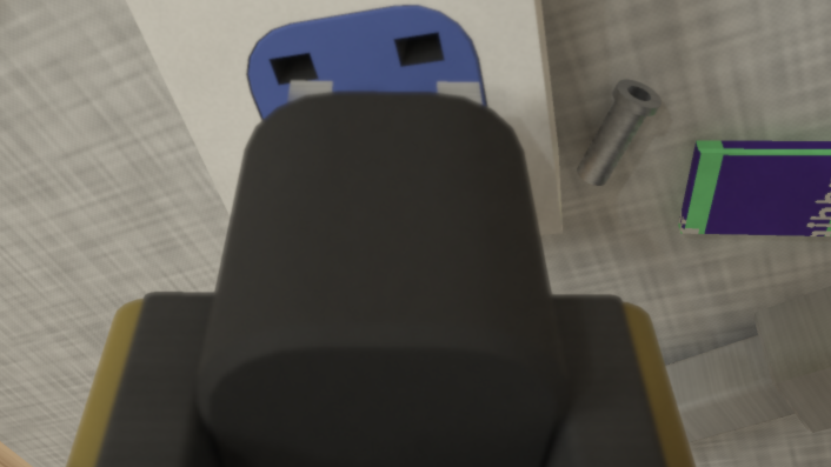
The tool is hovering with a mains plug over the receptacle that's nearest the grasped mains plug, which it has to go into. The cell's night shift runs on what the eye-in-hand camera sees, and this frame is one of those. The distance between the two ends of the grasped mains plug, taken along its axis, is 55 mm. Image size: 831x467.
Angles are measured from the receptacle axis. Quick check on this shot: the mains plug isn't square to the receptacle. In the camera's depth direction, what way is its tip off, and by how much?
Toward the camera, 2.0°
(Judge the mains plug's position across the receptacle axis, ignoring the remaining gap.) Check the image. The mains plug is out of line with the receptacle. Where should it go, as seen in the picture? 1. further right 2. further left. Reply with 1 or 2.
2
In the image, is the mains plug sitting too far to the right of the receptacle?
Yes
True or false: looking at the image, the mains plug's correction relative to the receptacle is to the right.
False
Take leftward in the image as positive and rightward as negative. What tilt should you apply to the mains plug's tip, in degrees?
-8.5°
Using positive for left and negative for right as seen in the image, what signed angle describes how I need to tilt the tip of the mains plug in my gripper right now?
-8.5°
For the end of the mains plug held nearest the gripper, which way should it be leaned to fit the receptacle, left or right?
left
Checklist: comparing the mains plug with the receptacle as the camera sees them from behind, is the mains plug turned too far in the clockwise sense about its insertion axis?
Yes
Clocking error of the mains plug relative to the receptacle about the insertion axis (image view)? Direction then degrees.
CW 14.5 deg
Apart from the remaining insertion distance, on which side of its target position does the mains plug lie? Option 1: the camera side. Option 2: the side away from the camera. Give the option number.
1
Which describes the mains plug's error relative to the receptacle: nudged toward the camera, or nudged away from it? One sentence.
It's nudged toward the camera.
